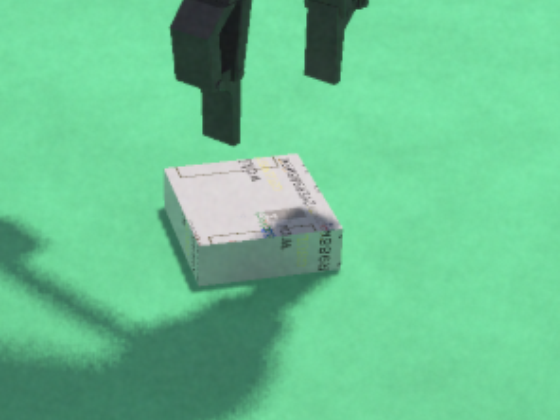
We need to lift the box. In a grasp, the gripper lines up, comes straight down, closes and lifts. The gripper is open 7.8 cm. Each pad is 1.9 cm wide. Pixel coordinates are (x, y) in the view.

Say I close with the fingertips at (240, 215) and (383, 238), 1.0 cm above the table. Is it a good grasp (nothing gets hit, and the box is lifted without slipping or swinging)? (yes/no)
no
